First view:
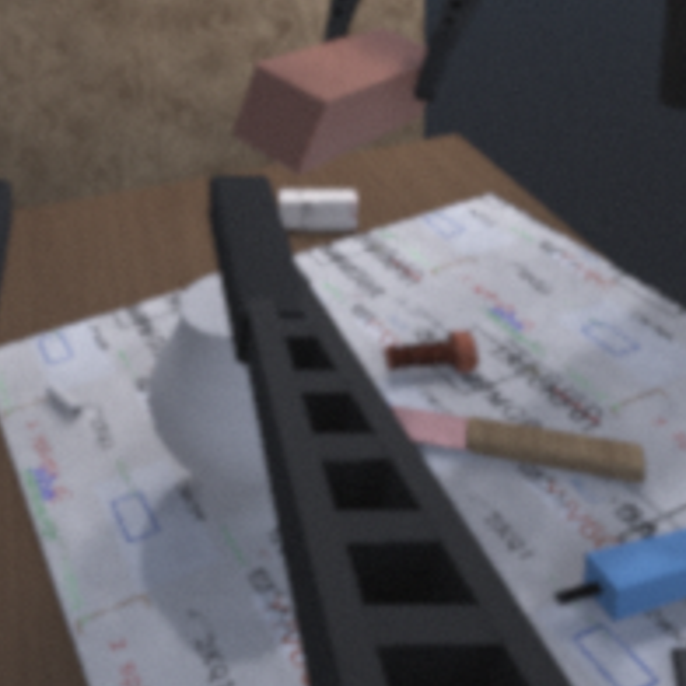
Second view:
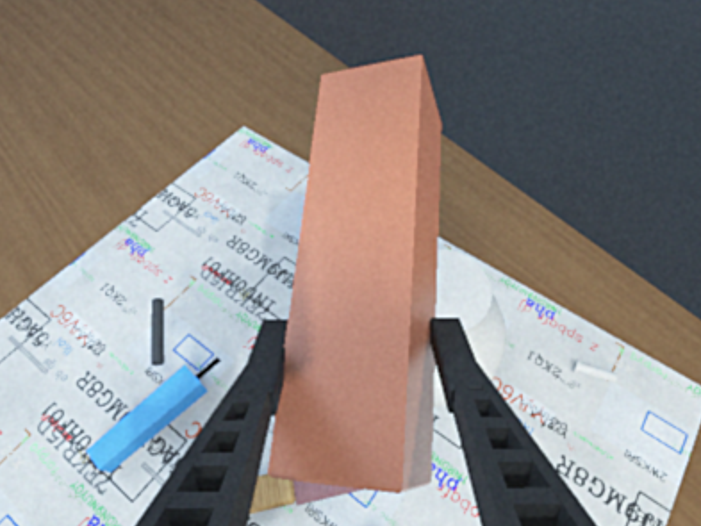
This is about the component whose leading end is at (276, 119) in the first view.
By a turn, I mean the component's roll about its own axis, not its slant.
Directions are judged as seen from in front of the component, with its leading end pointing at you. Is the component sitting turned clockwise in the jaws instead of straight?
yes

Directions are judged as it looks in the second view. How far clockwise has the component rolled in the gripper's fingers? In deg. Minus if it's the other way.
-19
